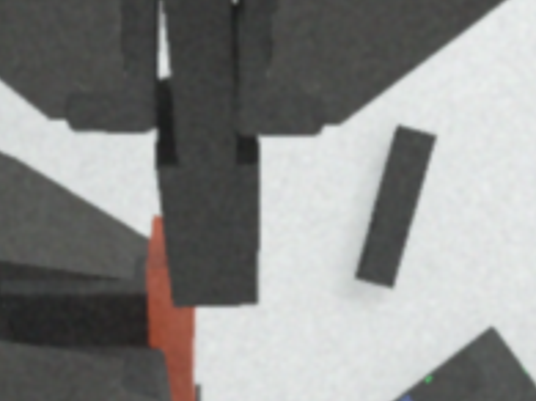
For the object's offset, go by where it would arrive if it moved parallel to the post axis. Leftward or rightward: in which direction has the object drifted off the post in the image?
Rightward
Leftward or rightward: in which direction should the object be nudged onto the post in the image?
Leftward
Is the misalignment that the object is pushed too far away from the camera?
No
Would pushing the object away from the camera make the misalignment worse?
No
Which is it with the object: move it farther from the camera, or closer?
Move it farther from the camera, 6.6 mm.
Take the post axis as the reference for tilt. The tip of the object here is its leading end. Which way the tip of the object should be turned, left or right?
It should be turned to the left.
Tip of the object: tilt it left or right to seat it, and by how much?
Left by 3.7°
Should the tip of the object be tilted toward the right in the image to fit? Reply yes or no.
no
